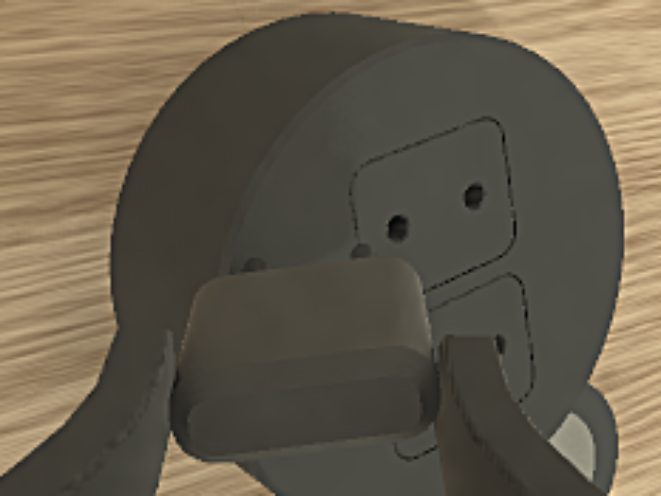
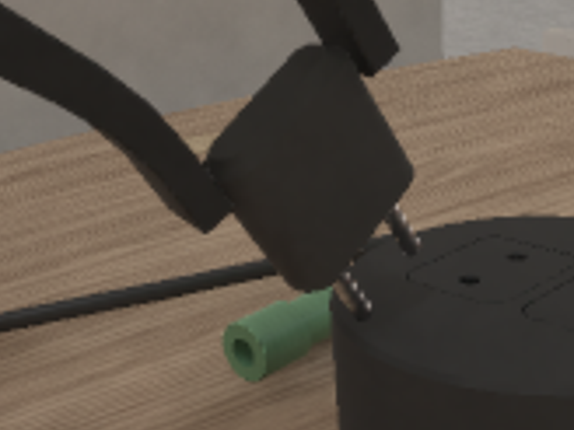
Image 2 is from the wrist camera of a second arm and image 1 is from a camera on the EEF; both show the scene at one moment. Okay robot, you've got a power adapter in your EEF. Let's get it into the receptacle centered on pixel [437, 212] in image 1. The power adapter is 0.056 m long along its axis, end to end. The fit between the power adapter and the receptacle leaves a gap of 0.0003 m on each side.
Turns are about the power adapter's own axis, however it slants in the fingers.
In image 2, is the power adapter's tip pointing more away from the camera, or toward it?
away

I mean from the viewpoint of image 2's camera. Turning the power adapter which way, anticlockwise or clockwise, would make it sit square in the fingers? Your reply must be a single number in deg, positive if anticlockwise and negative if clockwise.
-9.5

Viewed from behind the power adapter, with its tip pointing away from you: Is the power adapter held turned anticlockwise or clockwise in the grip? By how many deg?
9.5° anticlockwise
